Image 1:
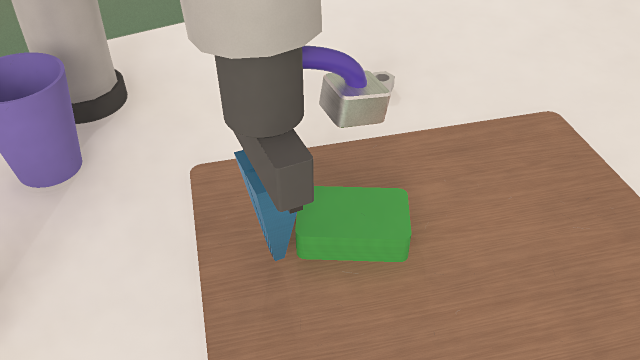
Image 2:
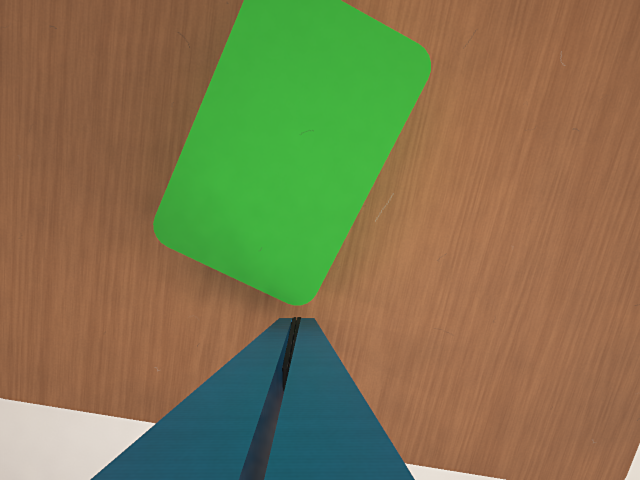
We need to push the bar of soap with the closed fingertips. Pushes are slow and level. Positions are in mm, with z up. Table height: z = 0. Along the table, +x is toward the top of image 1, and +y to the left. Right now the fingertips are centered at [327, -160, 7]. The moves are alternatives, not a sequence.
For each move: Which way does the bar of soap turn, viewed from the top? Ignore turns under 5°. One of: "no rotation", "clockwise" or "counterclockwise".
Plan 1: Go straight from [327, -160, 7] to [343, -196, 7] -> no rotation
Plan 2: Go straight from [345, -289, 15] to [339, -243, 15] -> clockwise
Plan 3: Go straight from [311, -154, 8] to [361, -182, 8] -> clockwise
